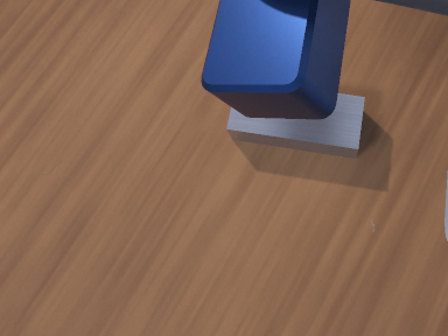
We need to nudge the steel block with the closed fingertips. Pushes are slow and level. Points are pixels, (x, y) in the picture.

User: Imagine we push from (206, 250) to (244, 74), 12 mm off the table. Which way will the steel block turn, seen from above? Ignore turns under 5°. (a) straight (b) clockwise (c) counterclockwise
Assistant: b
